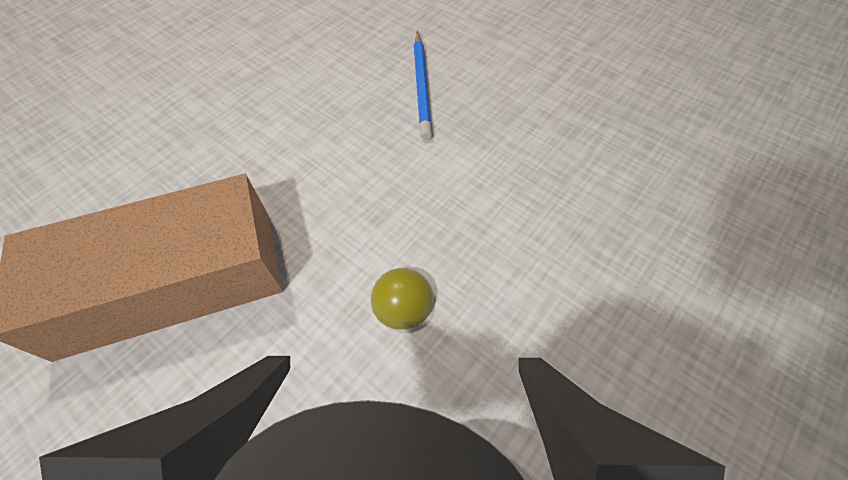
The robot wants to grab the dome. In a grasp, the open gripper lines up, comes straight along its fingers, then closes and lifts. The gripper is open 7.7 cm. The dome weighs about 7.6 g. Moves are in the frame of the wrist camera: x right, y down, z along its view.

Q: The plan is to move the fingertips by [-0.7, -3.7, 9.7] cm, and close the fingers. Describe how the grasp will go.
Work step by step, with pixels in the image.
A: Open fingertips: [330, 248] and [469, 249]
Their height above the table: 2.4 cm
Way in: clear.
Between the pads: nothing. They close 1.1 cm to the side of it.
Answer: The fingers miss it, and close on air.
